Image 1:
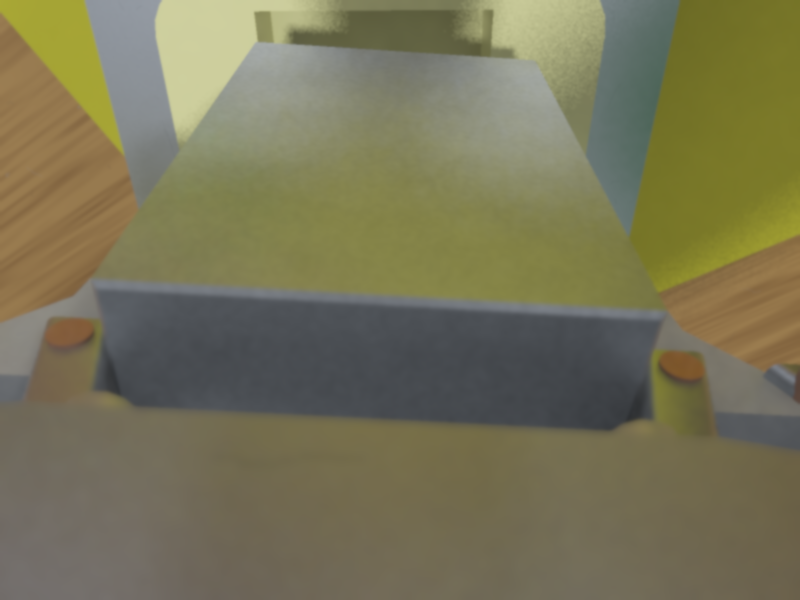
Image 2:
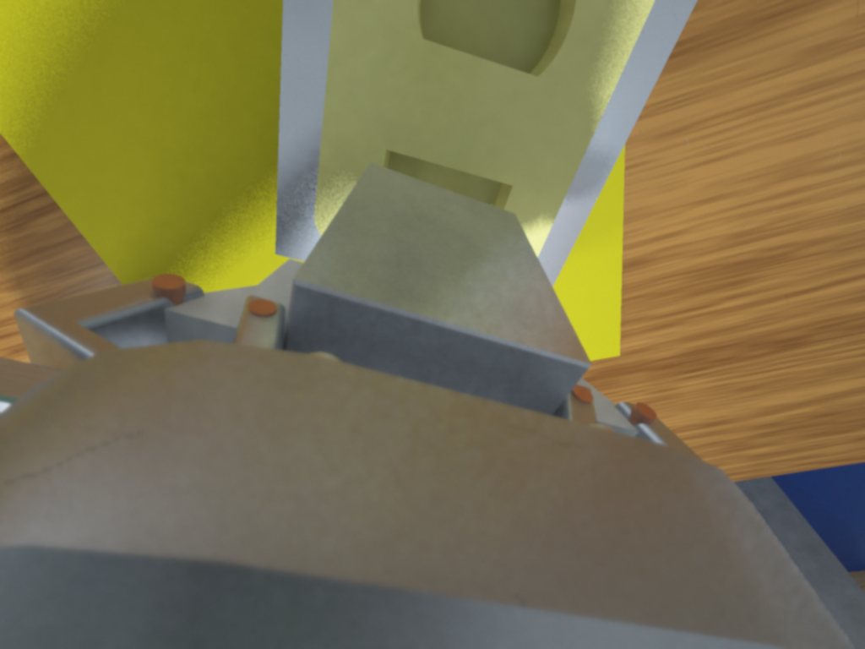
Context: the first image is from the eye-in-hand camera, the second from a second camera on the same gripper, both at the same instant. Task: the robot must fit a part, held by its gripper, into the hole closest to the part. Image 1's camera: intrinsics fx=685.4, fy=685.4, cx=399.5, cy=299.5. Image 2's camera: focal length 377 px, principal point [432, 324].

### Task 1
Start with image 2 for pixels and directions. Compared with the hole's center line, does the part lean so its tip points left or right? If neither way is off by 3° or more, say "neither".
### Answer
neither
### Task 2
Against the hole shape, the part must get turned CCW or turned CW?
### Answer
CCW
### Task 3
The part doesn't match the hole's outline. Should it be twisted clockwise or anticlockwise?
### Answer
anticlockwise
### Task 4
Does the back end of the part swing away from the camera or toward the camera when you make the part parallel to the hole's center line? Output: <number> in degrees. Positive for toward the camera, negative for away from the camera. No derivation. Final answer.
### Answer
0.7
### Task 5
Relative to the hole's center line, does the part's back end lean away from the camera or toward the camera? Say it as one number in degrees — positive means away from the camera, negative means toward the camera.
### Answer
0.7
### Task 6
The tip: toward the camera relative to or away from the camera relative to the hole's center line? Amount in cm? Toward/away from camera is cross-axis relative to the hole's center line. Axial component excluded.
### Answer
Toward, 0.06 cm
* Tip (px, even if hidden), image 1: [390, 147]
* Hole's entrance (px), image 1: [376, 98]
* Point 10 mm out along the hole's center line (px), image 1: [374, 112]
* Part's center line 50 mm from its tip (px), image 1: [383, 282]
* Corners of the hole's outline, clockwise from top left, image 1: [253, 11], [493, 9], [482, 173], [274, 174]
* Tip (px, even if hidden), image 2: [427, 239]
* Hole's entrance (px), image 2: [438, 214]
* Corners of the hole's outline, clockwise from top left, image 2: [386, 149], [512, 185], [481, 269], [370, 241]
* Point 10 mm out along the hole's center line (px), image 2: [438, 222]
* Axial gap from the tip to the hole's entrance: 3.03 cm
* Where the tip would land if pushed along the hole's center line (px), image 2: [429, 212]
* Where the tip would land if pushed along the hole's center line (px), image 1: [392, 96]
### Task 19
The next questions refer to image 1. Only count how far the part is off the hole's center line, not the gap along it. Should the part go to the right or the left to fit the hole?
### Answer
It should go to the left.
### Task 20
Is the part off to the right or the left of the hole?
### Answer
It's off to the right.
